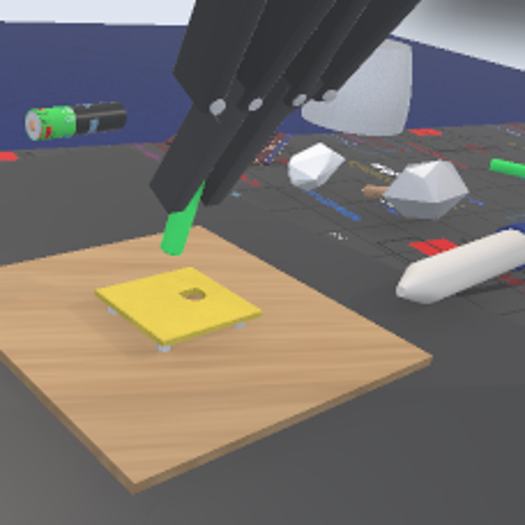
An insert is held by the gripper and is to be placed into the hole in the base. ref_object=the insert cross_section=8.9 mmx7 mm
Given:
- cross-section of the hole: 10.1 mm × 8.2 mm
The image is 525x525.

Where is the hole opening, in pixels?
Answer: [192, 293]
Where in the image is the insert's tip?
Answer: [170, 250]
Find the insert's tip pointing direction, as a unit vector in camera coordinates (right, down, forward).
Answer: [-0.24, 0.86, 0.44]
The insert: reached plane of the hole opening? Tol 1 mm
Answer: no
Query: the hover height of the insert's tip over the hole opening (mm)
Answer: 11.7
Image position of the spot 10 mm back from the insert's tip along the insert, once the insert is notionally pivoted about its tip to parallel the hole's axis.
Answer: [174, 225]
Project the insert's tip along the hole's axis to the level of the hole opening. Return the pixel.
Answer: [167, 278]
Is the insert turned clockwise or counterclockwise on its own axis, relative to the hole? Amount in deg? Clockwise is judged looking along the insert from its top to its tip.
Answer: Unclear from this view: somewhere between 18 deg clockwise and 27 deg counterclockwise. A closer look or another angle would help.
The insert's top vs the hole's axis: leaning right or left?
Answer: right
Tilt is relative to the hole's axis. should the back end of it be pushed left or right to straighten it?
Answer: left
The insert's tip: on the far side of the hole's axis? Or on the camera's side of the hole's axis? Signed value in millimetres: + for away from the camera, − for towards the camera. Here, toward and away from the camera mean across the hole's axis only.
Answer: 9.3
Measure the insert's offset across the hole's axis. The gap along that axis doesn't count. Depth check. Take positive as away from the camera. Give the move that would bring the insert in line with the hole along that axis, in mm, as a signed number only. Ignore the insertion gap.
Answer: -9.3
